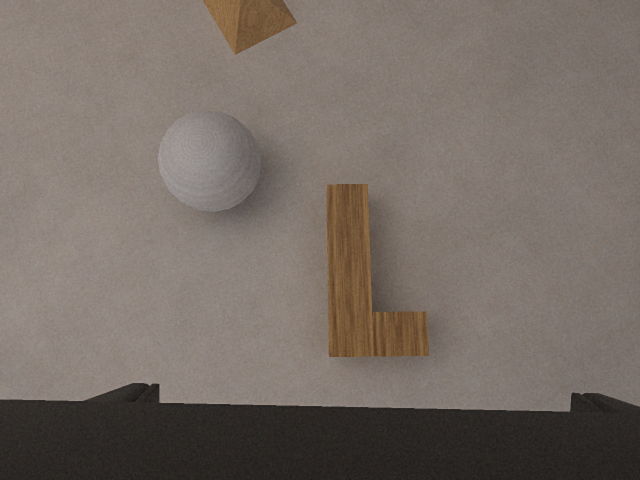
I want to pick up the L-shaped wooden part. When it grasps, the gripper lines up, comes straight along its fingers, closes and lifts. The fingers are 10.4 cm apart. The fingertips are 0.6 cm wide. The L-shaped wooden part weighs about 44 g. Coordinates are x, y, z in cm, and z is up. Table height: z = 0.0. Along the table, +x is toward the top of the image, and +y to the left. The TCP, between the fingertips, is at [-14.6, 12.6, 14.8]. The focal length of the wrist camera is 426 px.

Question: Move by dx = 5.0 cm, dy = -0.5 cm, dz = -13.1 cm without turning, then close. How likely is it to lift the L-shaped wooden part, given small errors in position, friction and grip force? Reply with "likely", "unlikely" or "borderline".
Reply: likely
